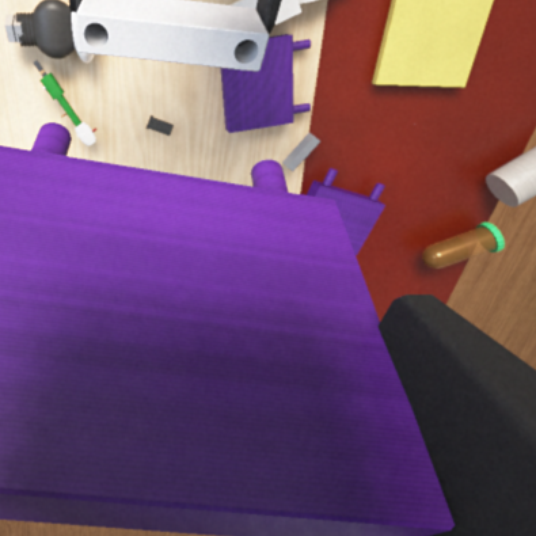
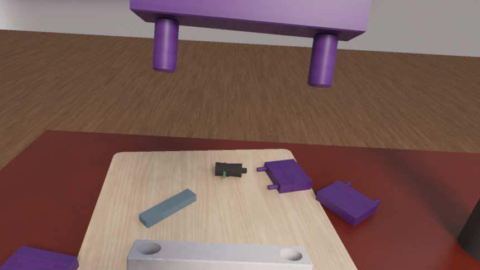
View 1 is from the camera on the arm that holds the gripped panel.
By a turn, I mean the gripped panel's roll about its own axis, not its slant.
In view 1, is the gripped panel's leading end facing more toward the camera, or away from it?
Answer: Away
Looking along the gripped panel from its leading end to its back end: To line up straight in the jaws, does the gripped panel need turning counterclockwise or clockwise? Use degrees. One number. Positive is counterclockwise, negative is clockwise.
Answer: -10
